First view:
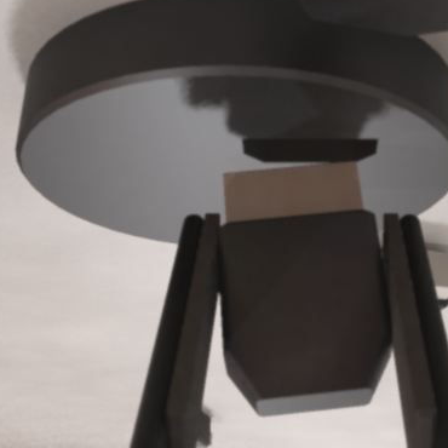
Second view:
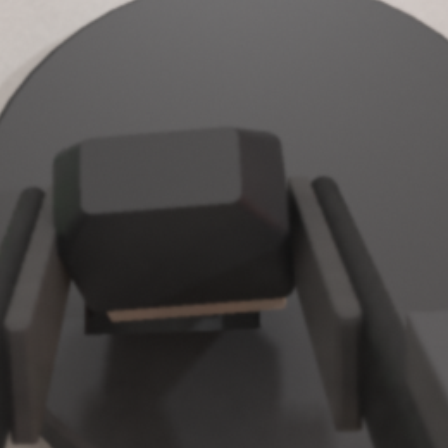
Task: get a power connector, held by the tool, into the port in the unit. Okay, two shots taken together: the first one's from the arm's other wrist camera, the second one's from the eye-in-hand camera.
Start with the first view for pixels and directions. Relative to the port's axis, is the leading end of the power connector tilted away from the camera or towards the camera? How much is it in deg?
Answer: Away, 5°

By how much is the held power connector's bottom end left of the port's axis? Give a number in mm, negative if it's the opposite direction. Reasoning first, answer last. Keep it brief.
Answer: Leading end at (290, 179), port at (309, 151)
Gap along the axis ≈ 4.6 mm
Pushed straight in, it lands at (290, 150)
Its miss has a component of 19.6 px left
Scale that way ≈ 6.71 px/mm
Offset = 19.6 / 6.71 = 2.9 mm
So: 2.9

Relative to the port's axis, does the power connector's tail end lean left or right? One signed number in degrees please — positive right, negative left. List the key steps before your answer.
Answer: Leading end at (290, 179)
30 mm back along its center line: (312, 387)
If it were straight, that would be at (288, 394)
The difference has a component of 24.1 px right
At about 7.72 px/mm, that's 24.1 / 7.72 = 3.1 mm
Its tail end leans asin(3.1 / 30) = 6° that way, so its leading end points left
So: 6
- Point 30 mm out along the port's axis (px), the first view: (310, 358)
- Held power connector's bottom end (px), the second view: (197, 280)
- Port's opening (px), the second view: (171, 295)
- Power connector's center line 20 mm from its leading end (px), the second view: (175, 216)
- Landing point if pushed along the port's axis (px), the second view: (197, 297)

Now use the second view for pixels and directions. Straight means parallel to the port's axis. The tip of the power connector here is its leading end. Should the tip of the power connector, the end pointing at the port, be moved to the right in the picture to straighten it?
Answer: No

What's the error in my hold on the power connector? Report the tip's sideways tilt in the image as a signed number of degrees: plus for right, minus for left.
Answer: 6°
